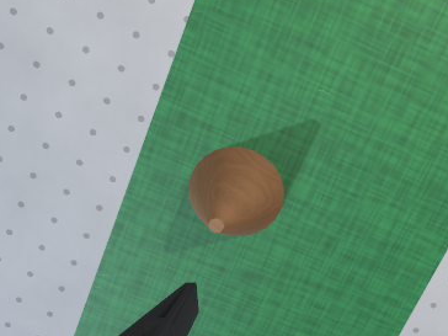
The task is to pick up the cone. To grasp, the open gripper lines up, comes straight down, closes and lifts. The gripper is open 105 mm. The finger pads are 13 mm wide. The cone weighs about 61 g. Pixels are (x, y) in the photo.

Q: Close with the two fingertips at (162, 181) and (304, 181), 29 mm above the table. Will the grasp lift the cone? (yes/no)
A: no
